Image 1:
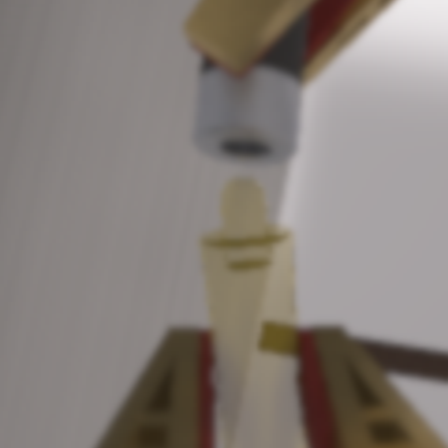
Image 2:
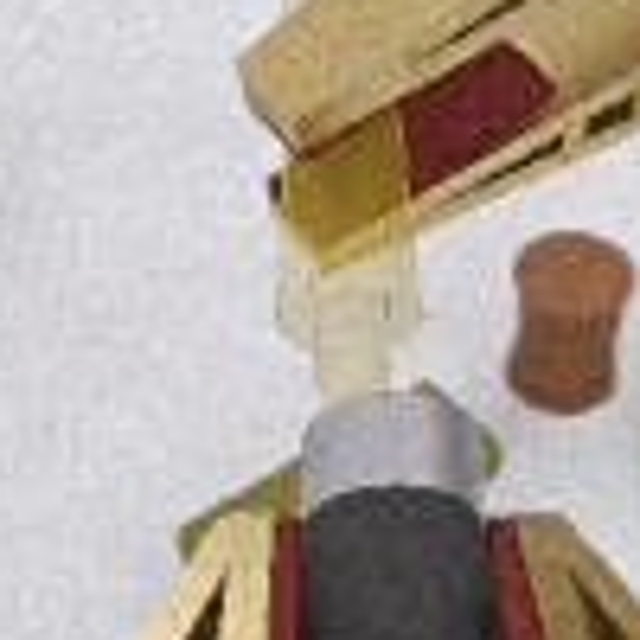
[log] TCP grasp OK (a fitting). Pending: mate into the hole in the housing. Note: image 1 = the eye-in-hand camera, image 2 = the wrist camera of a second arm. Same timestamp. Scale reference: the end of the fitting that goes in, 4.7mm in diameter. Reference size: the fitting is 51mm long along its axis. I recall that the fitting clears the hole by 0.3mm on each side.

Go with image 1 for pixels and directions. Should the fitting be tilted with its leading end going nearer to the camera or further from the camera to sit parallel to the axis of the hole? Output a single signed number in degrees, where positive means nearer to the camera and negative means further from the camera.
-0.3
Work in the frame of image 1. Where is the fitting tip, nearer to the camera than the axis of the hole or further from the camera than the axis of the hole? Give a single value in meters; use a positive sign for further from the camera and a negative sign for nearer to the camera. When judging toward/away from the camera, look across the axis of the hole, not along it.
0.0023
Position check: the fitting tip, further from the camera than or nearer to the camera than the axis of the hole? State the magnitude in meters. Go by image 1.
further, 0.0023 m
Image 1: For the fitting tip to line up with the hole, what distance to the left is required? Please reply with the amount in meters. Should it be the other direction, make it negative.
-0.0001
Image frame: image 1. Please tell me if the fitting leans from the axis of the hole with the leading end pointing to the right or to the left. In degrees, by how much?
left, 9.9°
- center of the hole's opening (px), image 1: [244, 149]
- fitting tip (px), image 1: [241, 181]
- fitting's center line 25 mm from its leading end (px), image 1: [262, 421]
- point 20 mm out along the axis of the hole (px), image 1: [226, 340]
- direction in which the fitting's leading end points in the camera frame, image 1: [-0.08, -0.93, 0.37]
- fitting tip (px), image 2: [353, 405]
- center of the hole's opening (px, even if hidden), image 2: [390, 439]
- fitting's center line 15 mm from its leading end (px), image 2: [345, 202]
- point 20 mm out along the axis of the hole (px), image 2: [382, 198]
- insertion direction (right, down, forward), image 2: [0.00, 0.69, -0.73]
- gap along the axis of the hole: 0.0028 m
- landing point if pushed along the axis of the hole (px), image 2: [353, 442]
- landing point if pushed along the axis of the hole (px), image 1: [243, 156]
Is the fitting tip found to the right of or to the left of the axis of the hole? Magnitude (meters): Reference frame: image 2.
left, 0.0023 m
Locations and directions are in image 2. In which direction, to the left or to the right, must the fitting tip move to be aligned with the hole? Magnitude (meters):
right, 0.0023 m
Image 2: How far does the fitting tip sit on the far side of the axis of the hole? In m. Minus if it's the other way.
0.0003
